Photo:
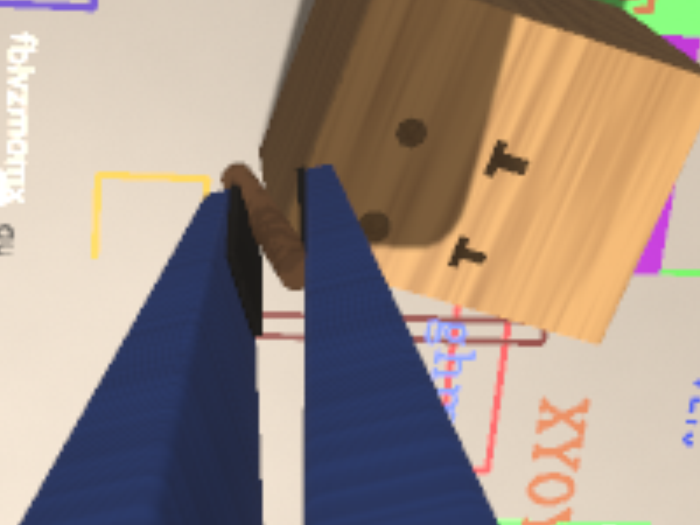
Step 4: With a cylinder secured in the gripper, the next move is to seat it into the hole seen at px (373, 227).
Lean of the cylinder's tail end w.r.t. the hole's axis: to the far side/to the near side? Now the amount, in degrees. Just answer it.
Near side, 4°
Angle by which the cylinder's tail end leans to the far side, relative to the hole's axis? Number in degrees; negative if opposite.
-4
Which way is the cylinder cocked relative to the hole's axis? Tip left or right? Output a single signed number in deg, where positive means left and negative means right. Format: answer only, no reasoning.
12
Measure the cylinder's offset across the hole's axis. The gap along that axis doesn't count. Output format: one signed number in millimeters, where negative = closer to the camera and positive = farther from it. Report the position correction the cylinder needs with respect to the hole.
16
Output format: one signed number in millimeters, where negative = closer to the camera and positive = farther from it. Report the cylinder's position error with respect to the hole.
-16
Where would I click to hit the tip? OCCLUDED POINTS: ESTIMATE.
(237,178)
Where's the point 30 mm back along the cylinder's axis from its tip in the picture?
(290,258)
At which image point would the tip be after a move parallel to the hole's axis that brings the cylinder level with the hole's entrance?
(236,168)
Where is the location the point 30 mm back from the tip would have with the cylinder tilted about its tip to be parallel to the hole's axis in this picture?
(247,284)
